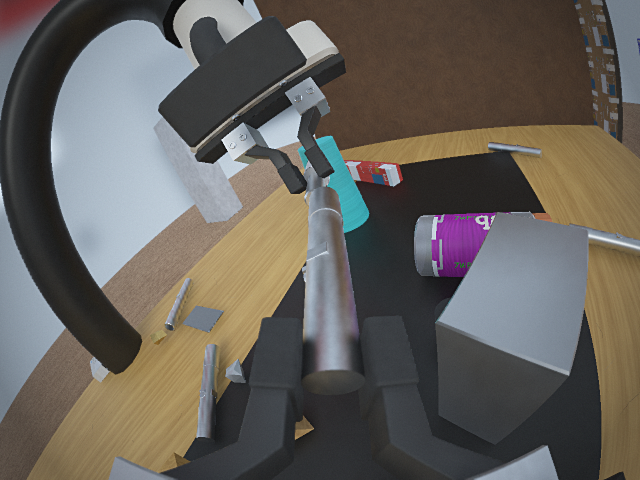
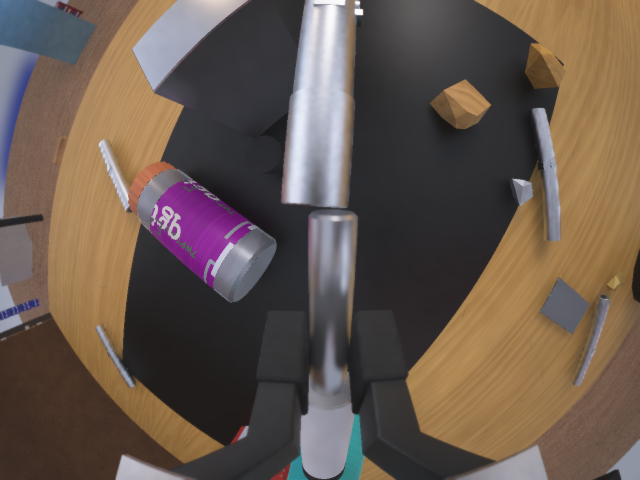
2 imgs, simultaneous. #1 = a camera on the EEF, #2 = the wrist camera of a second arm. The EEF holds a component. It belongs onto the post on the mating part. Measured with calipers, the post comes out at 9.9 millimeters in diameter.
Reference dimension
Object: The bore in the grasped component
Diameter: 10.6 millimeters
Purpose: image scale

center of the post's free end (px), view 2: (333, 212)
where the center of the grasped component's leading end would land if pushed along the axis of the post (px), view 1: (324, 199)
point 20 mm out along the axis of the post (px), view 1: (313, 213)
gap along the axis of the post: 1.0 mm
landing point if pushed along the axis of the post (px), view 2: (314, 210)
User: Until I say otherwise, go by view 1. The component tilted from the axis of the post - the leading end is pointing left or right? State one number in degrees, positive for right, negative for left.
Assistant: -0.7
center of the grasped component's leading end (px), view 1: (324, 199)
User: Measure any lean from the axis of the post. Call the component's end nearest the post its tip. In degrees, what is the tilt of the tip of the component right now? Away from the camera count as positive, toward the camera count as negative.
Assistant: -7.3°
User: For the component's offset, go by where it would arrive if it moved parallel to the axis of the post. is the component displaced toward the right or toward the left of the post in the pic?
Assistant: toward the right
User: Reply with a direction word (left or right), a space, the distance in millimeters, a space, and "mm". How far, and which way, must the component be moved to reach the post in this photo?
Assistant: left 4.5 mm
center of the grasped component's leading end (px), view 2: (314, 205)
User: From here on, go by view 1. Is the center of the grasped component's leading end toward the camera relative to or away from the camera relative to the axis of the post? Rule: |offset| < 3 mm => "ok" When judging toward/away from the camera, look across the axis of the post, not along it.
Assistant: ok
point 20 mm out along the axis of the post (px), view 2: (335, 112)
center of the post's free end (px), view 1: (314, 199)
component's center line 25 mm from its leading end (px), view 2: (323, 92)
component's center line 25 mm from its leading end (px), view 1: (325, 226)
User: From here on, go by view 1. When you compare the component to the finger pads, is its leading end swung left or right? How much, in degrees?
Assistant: 0.5° left
